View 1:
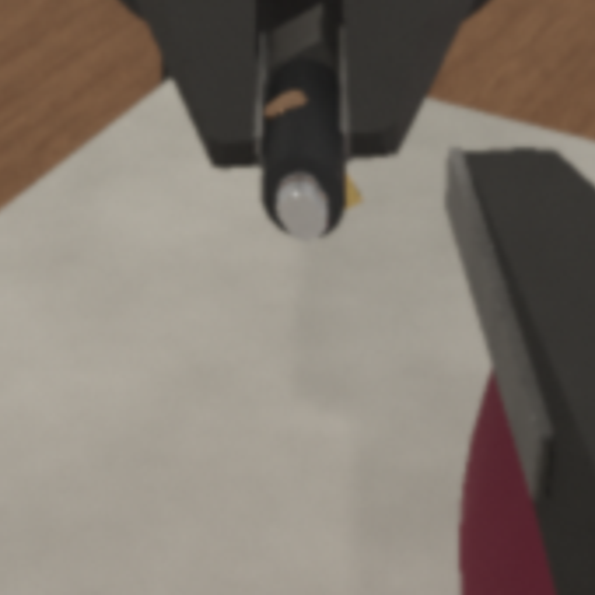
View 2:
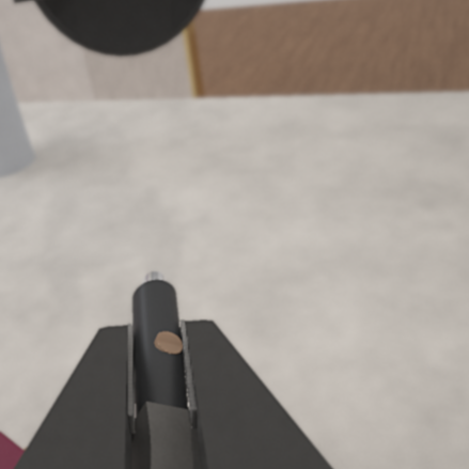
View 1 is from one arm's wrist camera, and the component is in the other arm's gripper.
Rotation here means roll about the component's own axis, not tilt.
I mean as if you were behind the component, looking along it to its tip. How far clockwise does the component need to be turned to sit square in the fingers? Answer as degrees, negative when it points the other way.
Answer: -25
